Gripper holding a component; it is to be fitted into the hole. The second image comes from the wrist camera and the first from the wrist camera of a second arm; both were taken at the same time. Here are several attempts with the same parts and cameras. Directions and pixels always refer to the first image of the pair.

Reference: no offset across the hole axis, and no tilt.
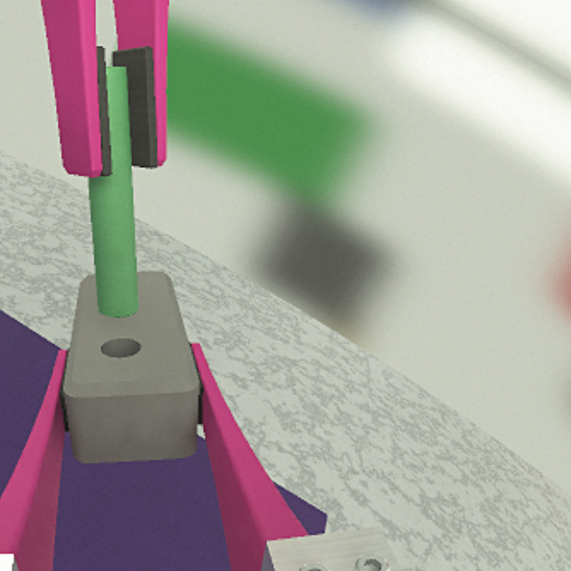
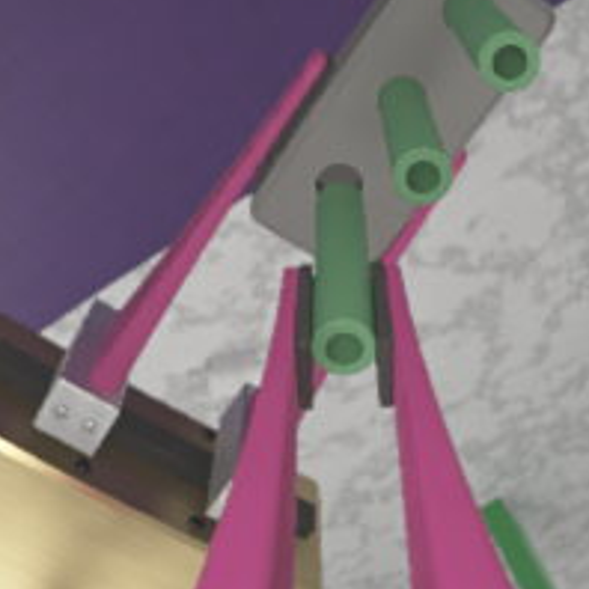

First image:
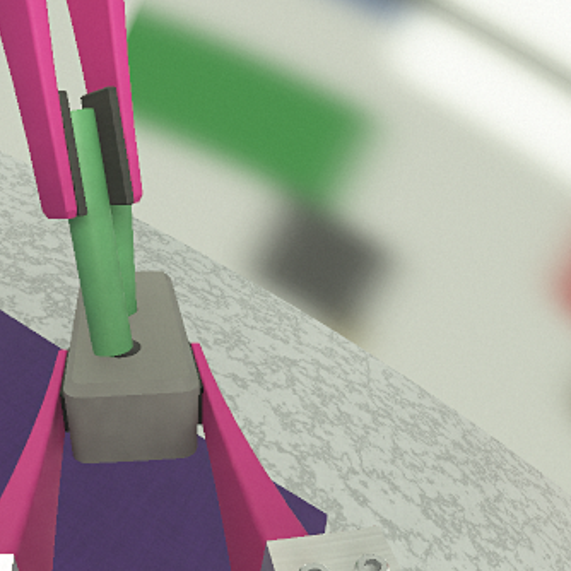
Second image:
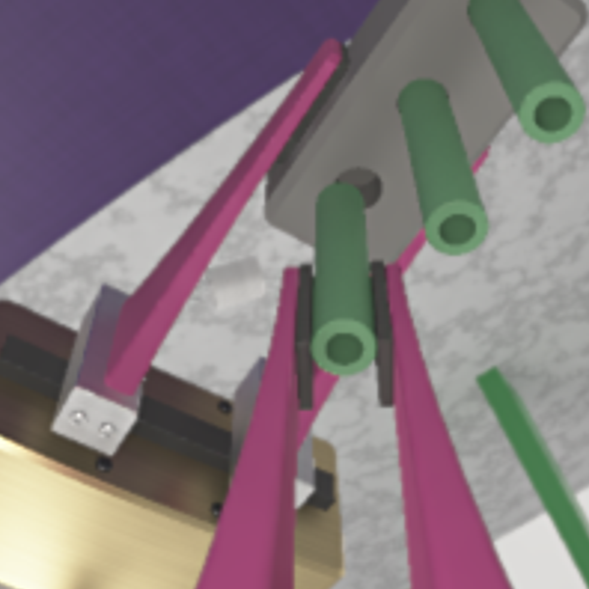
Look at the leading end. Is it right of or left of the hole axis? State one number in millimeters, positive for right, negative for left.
-2.1

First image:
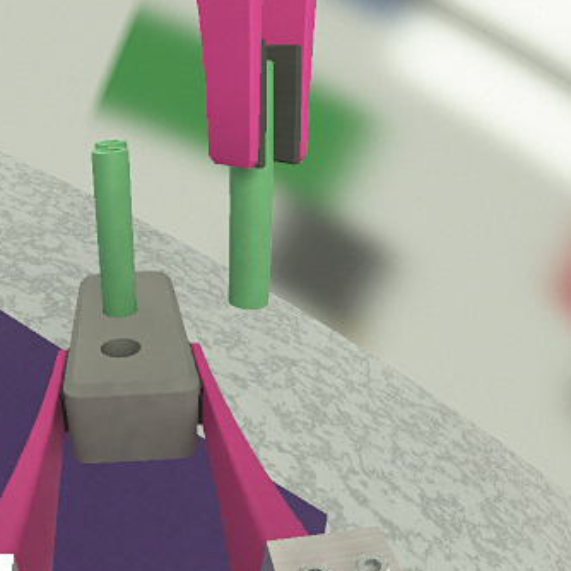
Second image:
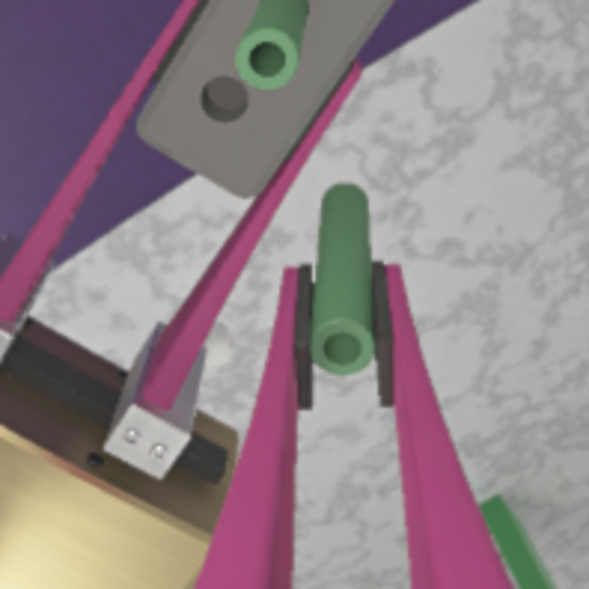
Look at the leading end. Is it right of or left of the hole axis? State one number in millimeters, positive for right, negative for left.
33.0

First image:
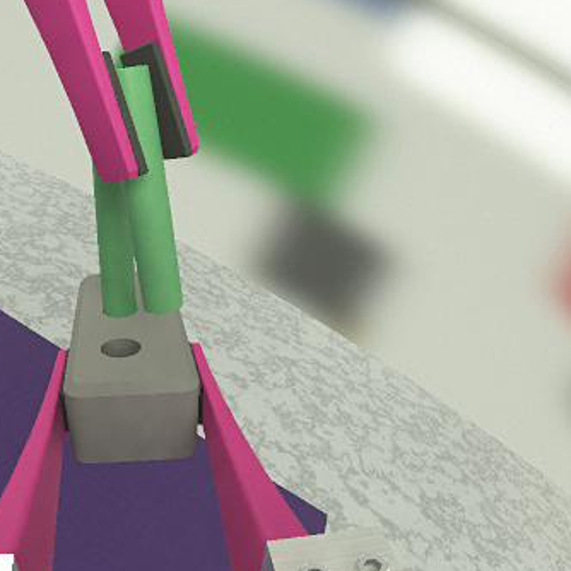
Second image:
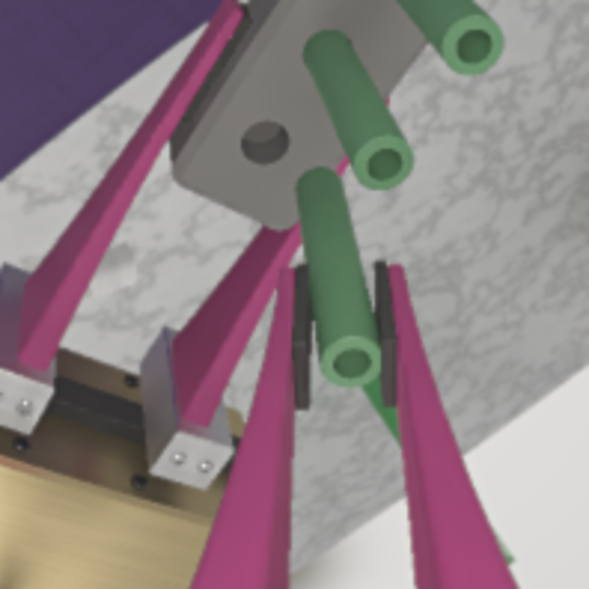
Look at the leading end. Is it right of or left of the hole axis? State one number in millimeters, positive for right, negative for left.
11.4
